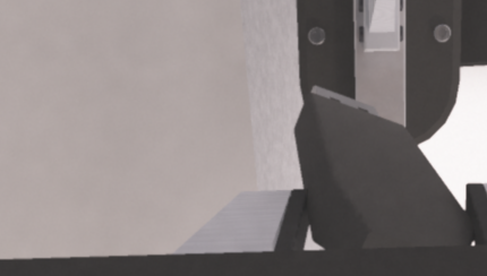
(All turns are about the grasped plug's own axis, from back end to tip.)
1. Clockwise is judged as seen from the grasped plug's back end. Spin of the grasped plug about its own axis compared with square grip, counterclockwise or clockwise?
clockwise

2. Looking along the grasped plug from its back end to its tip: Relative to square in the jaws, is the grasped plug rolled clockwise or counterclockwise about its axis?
clockwise
